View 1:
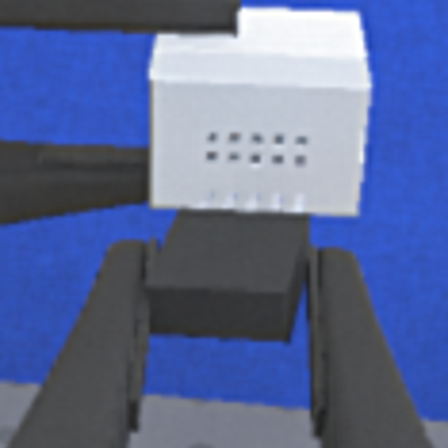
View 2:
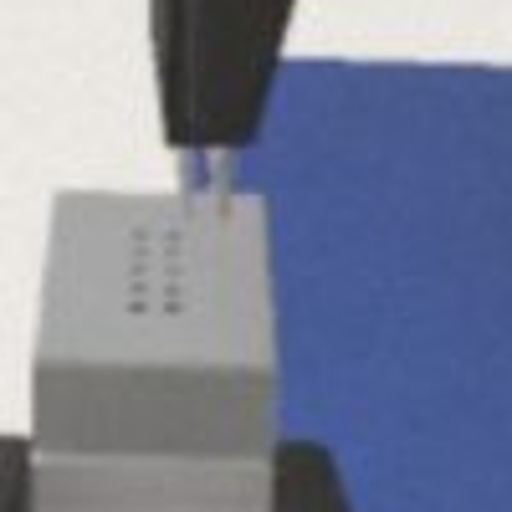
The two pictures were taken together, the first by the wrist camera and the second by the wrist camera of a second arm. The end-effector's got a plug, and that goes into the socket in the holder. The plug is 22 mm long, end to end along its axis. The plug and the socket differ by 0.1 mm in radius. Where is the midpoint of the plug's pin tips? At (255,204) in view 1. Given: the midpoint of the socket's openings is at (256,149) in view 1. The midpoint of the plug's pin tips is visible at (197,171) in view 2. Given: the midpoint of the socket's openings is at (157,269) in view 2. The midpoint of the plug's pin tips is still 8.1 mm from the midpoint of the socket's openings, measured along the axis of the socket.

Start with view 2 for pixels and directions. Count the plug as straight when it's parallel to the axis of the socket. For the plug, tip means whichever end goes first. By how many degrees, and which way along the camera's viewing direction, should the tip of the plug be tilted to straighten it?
9° toward the camera

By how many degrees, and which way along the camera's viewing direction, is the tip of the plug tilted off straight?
9° away from the camera

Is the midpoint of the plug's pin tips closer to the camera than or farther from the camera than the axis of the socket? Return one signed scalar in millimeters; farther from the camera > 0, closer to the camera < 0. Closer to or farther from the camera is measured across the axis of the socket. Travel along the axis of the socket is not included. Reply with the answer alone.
0.1

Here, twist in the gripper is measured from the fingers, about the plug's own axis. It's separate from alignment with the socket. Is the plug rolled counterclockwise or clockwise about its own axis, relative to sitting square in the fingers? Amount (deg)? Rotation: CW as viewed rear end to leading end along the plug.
Counterclockwise, 5°

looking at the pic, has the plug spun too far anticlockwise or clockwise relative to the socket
anticlockwise

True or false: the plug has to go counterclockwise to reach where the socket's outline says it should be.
False.

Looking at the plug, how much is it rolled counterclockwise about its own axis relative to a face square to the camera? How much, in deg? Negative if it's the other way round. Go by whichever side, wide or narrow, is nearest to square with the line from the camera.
6
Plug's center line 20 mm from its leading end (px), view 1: (221,300)
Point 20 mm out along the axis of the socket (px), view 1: (255,238)
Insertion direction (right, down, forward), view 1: [0.01, -0.53, 0.85]
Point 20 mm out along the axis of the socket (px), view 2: (162,8)
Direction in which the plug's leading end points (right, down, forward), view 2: [-0.02, 0.70, 0.72]
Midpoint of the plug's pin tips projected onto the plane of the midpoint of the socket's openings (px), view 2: (194,270)
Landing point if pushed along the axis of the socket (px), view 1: (256,170)

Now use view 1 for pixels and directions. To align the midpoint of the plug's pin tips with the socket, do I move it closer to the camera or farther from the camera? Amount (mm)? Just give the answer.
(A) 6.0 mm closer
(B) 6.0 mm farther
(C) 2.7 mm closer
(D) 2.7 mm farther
C
